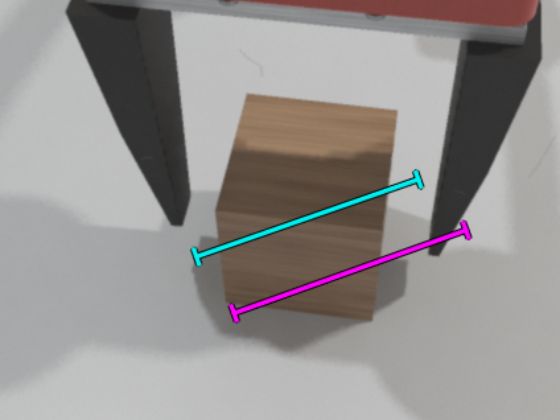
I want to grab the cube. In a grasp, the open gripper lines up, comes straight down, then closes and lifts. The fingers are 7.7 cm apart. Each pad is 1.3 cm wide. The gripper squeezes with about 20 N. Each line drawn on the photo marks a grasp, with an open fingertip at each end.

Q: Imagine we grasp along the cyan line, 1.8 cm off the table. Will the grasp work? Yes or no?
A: Yes
